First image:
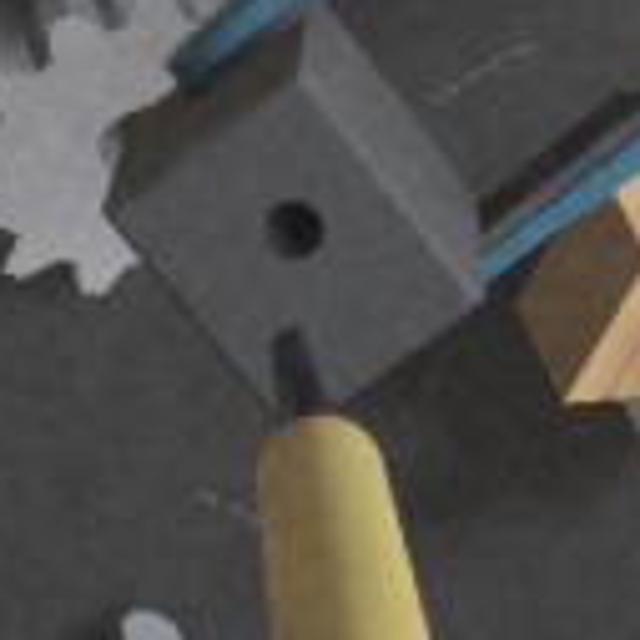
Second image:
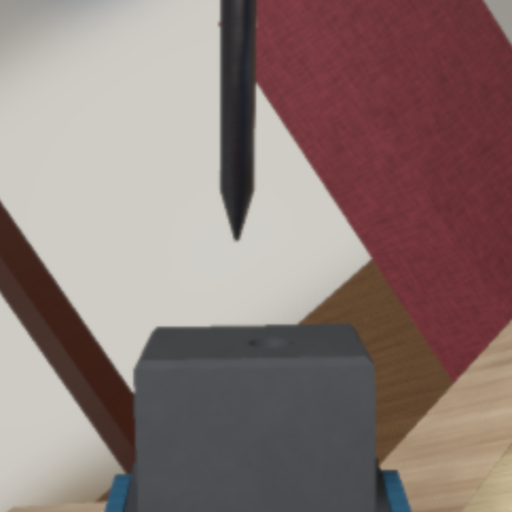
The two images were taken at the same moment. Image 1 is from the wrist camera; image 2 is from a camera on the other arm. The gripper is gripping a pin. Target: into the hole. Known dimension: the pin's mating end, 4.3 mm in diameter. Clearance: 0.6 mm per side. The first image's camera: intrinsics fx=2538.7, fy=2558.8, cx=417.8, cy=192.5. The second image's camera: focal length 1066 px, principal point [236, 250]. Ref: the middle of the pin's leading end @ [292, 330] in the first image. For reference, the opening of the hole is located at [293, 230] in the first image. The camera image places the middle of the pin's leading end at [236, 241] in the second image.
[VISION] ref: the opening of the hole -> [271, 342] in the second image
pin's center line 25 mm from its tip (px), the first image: [308, 418]
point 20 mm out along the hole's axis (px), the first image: [283, 310]
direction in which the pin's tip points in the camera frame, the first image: [-0.10, -0.21, 0.97]
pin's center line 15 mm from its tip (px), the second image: [237, 120]
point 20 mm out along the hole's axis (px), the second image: [268, 179]
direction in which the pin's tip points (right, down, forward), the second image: [-0.01, 0.97, 0.24]
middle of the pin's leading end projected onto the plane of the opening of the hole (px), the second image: [238, 339]
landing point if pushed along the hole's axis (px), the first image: [297, 280]
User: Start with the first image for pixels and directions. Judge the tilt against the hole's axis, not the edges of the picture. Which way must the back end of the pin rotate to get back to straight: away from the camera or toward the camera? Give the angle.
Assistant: Away from the camera, 7°
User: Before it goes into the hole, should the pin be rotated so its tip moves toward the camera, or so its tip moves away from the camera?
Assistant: It should be rotated so its tip moves toward the camera.
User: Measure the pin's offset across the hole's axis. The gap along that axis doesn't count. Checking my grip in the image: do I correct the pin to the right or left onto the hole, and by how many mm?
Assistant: Left, 1 mm
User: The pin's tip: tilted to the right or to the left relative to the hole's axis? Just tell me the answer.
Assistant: left
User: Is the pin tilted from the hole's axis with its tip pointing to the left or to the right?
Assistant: left
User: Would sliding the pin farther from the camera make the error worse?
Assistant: Yes
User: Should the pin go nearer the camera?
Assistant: Yes
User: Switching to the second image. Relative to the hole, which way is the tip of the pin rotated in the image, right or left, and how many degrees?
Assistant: Left, 2 degrees
